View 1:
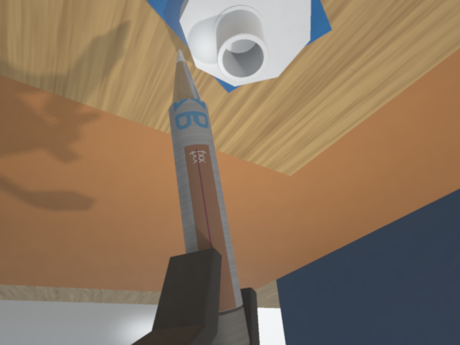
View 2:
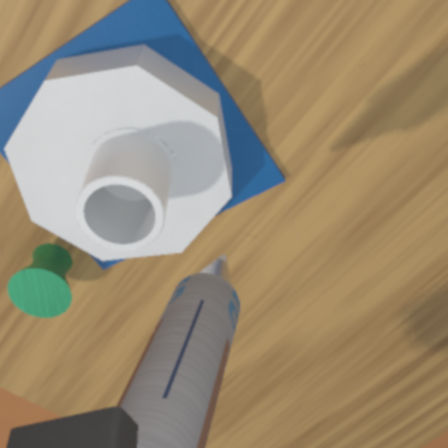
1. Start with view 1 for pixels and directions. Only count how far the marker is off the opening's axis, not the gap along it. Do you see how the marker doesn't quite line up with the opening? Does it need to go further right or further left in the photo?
It needs to go further right.

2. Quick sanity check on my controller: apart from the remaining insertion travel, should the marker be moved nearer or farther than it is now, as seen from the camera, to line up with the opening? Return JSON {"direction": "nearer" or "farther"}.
{"direction": "farther"}

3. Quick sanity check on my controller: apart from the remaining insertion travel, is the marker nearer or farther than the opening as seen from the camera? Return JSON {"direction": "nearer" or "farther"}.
{"direction": "nearer"}

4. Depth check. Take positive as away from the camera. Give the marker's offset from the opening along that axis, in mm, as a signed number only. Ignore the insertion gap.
-8

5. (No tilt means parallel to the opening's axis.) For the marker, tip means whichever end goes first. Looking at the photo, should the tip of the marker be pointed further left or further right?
It should be pointed further right.

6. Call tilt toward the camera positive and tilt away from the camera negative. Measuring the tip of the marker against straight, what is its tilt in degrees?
+16.5°

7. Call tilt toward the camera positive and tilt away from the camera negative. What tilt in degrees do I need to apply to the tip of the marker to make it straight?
-16.5°
